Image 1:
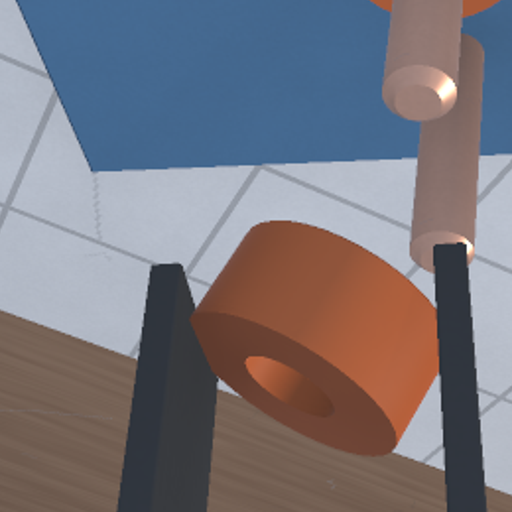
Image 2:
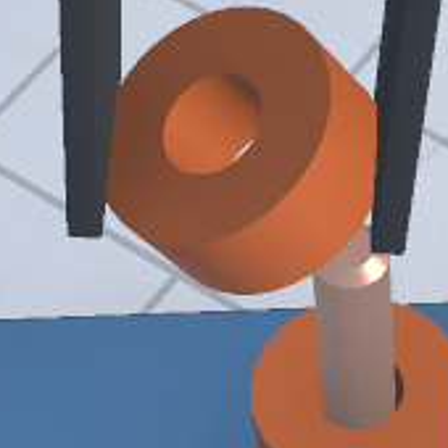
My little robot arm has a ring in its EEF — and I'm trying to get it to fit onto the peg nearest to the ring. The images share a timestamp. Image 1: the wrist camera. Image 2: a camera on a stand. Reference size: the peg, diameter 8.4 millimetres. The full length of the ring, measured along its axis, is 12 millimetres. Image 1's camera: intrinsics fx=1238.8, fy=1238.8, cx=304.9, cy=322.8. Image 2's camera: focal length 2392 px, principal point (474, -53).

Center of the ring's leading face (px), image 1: (346, 295)
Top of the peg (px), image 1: (418, 103)
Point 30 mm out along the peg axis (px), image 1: (398, 315)
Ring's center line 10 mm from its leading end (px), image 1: (299, 371)
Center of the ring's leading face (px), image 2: (272, 177)
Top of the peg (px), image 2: (350, 247)
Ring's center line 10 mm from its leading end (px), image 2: (222, 132)
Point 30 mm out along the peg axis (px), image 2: (339, 74)
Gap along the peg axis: 22.2 mm
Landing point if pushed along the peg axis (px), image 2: (285, 300)
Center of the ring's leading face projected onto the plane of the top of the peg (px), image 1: (365, 146)

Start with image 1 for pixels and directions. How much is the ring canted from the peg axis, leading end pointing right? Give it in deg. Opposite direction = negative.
+23

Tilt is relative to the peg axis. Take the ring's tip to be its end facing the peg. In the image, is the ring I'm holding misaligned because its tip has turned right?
Yes

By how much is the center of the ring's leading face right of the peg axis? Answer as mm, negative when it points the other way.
-5.4

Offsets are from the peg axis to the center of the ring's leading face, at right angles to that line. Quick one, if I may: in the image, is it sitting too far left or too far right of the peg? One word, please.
left

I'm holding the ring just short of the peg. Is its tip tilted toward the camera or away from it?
Toward the camera.

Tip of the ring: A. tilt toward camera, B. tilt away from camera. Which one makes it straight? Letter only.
B

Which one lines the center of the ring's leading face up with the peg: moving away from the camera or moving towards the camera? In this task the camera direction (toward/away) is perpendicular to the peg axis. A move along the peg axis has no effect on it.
Towards

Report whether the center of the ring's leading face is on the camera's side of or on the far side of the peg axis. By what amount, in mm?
7.6 mm to the far side
